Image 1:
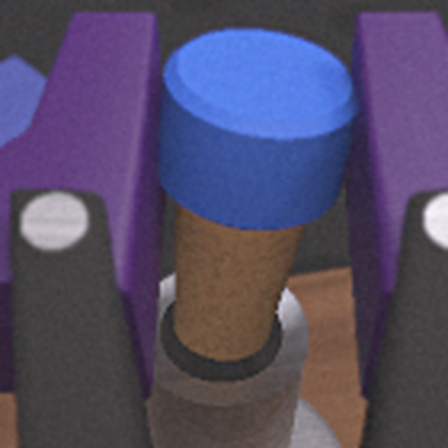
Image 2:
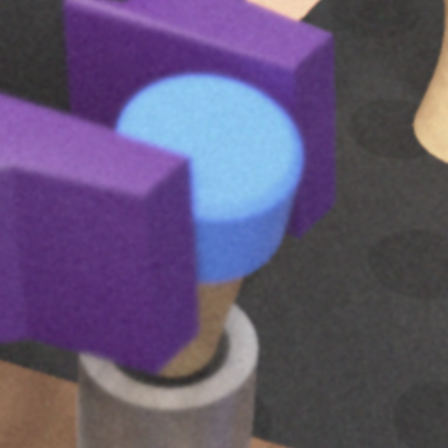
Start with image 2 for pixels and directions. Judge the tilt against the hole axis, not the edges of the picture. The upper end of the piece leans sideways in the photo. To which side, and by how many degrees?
Right, 6°
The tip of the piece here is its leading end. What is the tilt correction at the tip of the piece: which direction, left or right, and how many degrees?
Right, 6°
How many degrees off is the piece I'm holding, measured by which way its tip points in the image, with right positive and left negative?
-6°
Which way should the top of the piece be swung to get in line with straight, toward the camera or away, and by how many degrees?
Away from the camera, 10°
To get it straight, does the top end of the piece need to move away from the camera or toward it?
Away
